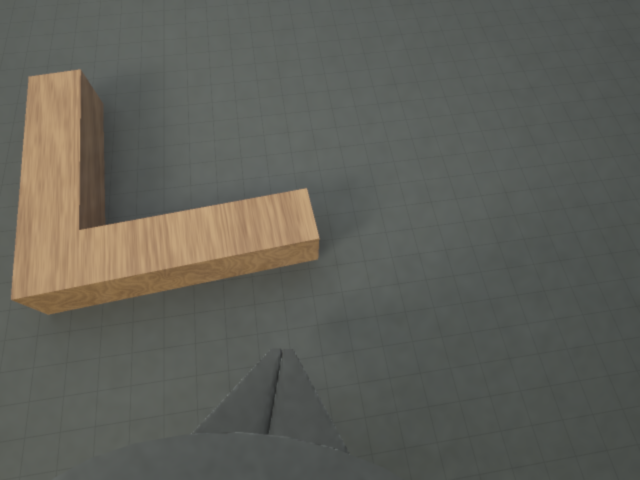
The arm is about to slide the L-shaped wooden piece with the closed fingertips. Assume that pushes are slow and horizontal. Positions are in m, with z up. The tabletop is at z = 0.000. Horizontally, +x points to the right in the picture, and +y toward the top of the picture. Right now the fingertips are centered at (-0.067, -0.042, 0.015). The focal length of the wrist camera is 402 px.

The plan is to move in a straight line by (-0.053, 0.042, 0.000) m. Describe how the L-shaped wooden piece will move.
It slides along with almost no turn.

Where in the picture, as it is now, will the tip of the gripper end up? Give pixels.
(148, 242)

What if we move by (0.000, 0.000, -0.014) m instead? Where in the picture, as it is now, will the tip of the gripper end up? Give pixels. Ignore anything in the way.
(283, 360)

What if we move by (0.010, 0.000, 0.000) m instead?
(311, 355)
